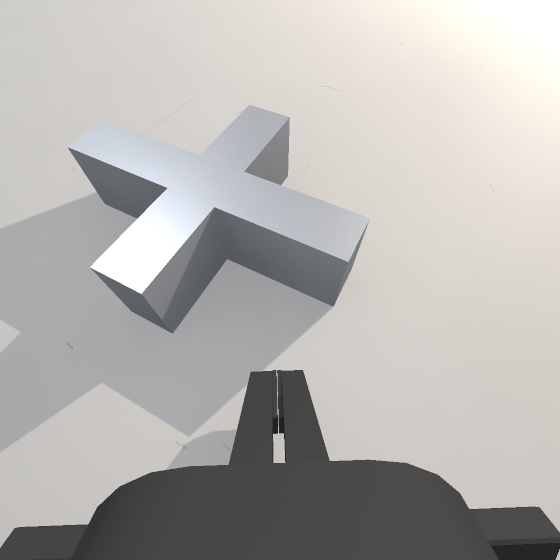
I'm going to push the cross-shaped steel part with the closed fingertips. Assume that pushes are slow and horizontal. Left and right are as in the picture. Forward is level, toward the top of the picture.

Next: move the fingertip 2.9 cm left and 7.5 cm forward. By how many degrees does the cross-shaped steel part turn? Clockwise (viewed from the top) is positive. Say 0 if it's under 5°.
0
